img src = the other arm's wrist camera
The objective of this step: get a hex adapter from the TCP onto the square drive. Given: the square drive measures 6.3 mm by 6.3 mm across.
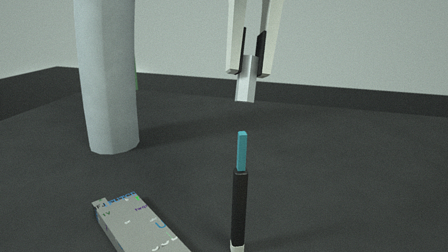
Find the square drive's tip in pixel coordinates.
(242, 132)
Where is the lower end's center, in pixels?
(244, 102)
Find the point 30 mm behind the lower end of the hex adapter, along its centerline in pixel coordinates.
(248, 61)
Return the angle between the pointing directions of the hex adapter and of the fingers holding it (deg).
0°
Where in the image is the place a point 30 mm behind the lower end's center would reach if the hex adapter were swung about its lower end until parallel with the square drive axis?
(246, 60)
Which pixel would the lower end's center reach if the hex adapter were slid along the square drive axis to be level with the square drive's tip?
(242, 134)
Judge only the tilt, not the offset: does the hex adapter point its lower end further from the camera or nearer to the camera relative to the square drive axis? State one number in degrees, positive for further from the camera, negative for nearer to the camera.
-20
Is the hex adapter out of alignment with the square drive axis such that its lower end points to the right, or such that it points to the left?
left
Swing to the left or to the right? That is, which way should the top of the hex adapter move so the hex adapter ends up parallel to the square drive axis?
left
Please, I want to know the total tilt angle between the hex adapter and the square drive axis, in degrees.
21°
